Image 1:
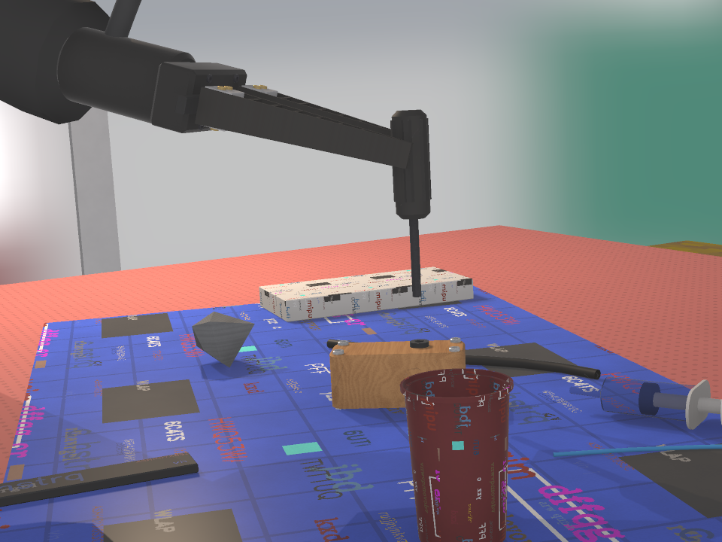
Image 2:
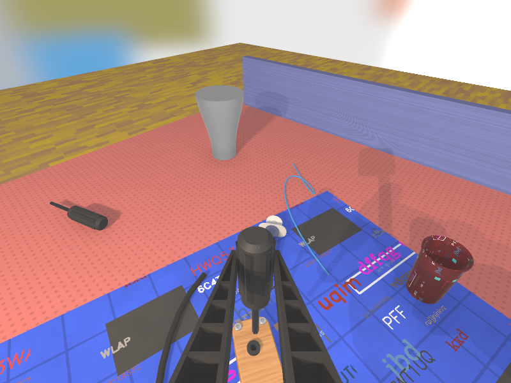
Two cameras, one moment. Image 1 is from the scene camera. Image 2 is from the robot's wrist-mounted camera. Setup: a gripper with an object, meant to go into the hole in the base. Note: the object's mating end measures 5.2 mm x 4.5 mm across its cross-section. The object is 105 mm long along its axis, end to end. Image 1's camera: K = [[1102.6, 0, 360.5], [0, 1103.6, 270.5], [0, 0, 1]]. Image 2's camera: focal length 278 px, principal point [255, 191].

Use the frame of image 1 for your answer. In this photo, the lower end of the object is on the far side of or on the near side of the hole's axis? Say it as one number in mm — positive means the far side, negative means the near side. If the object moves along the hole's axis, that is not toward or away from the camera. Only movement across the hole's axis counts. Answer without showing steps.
-1
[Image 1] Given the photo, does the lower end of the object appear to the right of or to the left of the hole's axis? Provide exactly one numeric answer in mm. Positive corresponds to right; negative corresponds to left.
0
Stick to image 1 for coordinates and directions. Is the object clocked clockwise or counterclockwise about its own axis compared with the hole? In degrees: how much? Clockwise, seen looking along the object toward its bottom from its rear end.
Can't tell exactly from this view: somewhere between 43° clockwise and 6° clockwise. A closer look or another angle would help.
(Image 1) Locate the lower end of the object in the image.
[417, 296]
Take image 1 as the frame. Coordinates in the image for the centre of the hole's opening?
[419, 341]
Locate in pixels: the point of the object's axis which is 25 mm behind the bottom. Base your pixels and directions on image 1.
[415, 253]
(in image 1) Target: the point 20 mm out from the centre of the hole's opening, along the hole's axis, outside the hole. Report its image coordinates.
[417, 307]
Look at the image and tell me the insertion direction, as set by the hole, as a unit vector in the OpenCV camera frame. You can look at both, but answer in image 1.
[0.05, 0.99, 0.16]
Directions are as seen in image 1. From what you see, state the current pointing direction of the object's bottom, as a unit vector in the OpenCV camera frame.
[0.05, 0.99, 0.16]
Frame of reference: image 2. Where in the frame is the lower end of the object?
[255, 331]
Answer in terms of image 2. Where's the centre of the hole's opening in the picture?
[253, 347]
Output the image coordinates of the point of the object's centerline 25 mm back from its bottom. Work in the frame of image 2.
[255, 314]
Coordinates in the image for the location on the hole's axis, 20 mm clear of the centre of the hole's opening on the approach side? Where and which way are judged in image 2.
[253, 335]
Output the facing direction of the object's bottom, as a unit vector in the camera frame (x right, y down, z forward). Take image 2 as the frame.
[0.00, 0.79, 0.61]
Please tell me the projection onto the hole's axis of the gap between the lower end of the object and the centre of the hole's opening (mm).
26
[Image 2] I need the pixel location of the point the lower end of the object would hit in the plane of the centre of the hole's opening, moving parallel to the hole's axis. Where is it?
[255, 346]
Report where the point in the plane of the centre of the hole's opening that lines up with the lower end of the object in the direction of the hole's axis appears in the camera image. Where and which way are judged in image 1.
[419, 341]
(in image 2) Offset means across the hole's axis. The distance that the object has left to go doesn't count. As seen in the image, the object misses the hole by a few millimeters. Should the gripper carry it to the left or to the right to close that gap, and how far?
To the left, 1 mm
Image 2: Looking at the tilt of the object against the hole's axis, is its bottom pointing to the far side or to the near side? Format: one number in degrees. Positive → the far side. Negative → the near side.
0
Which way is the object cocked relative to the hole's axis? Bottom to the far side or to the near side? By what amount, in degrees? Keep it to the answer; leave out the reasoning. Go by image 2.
0°
